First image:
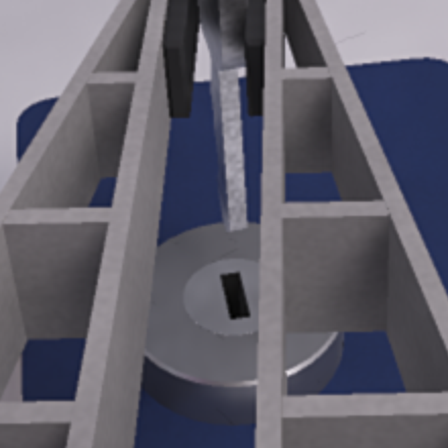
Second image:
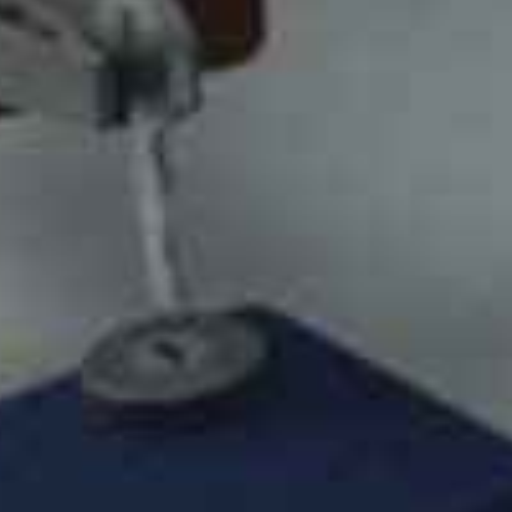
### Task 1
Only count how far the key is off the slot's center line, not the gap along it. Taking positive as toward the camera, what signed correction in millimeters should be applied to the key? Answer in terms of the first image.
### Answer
+3 mm

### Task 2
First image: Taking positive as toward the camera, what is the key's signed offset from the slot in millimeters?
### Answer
-3 mm

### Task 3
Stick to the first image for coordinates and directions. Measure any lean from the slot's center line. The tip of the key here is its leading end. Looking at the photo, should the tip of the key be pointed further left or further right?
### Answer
It should be pointed further left.

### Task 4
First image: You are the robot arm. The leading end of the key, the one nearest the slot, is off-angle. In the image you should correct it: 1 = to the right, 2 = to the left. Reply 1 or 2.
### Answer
2

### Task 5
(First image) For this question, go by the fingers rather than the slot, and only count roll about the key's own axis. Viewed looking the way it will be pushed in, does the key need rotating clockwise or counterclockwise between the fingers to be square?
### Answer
clockwise

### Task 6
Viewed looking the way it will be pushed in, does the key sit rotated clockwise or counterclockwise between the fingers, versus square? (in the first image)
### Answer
counterclockwise

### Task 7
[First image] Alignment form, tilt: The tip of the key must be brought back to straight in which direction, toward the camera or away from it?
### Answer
The tip must be brought back 3° toward the camera.

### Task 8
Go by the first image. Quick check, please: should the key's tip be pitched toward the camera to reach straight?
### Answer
Yes

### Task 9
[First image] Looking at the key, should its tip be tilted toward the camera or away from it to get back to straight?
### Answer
toward
